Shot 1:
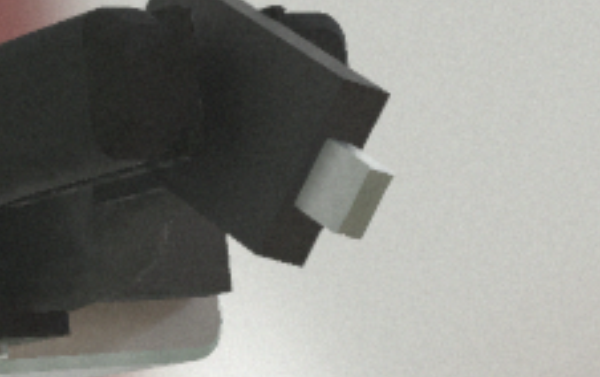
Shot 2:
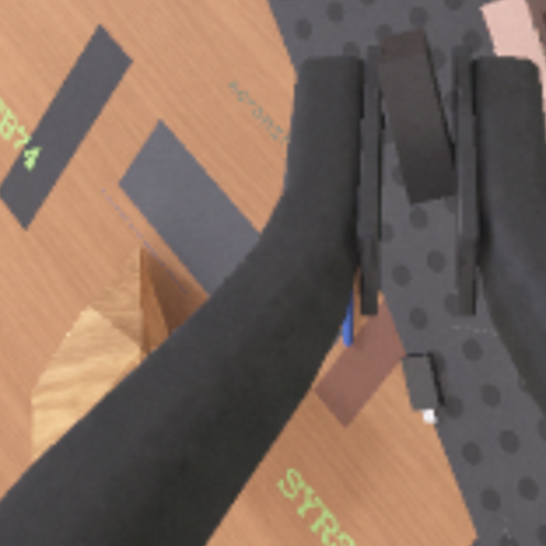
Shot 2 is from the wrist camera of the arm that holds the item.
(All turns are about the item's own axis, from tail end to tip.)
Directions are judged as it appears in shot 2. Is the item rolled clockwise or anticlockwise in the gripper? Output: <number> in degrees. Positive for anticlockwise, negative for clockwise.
14
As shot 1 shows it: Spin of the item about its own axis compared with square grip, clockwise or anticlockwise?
clockwise
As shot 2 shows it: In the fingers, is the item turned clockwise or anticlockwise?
anticlockwise
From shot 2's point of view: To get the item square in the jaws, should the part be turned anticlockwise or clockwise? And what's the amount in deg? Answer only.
clockwise, 14°
